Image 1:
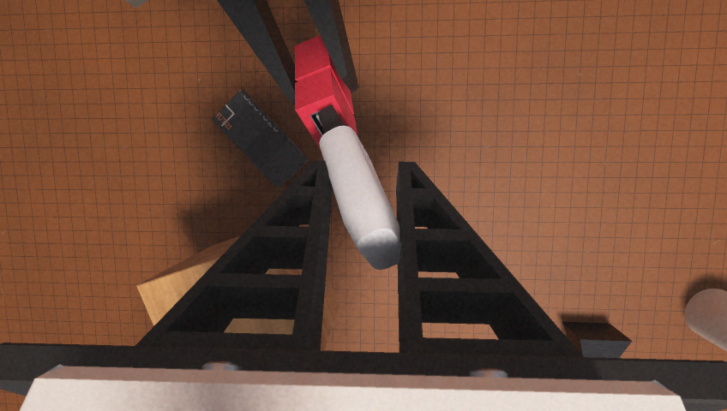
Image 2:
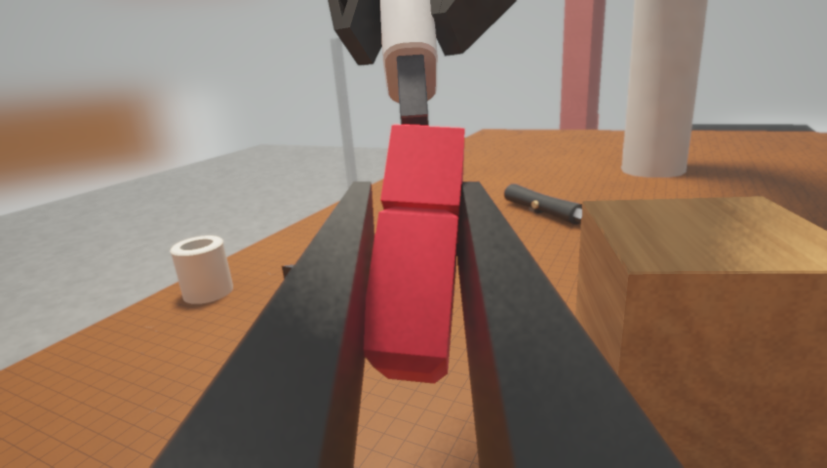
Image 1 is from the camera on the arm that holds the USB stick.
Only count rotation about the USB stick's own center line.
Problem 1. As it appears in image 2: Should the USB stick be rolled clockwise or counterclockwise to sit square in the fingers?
Counterclockwise

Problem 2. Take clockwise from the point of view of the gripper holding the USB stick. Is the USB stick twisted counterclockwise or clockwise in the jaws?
Counterclockwise

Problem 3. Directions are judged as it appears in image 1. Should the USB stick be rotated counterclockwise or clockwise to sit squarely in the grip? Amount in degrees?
24° clockwise
